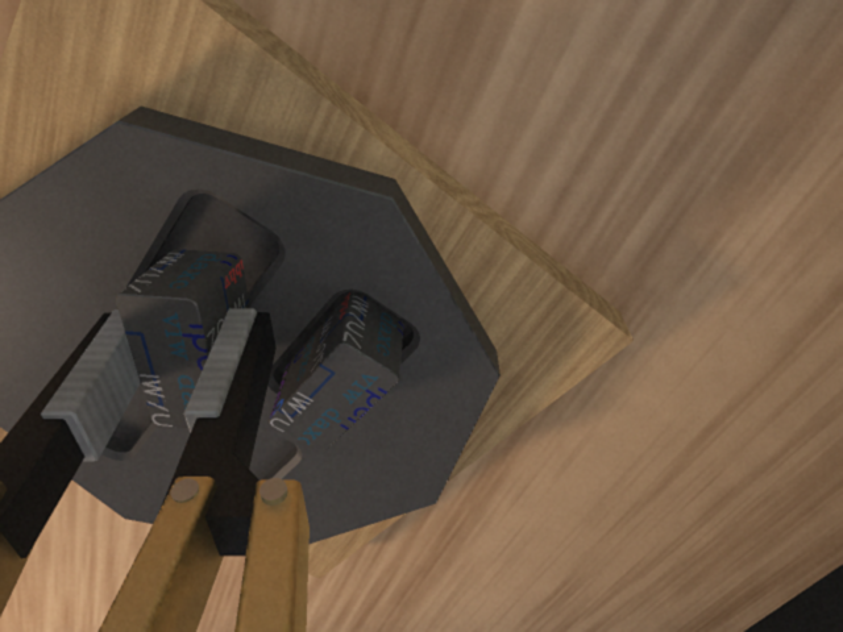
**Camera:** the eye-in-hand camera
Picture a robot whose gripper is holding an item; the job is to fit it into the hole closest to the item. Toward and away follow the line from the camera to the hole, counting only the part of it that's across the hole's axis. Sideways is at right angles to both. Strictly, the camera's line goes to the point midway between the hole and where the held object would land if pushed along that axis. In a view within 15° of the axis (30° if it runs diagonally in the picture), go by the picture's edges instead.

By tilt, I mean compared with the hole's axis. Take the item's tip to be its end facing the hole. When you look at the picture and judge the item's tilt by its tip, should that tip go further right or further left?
The tip should go further left.
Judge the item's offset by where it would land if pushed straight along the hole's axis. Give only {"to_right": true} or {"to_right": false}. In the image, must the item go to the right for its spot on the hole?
{"to_right": false}
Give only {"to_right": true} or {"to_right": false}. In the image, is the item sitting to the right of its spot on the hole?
{"to_right": true}
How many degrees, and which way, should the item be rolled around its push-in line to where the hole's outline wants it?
39° clockwise.
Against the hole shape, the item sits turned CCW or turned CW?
CCW
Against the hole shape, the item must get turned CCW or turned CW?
CW
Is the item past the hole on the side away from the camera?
Yes
